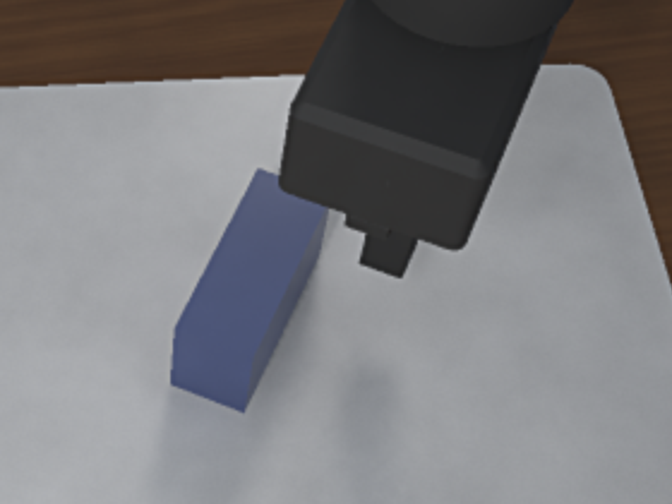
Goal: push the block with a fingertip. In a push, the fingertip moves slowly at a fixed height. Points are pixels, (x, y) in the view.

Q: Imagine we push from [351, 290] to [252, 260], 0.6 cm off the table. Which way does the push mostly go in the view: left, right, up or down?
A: left

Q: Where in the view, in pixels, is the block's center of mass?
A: [251, 289]

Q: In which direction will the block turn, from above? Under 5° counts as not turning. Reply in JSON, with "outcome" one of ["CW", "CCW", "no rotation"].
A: {"outcome": "CCW"}
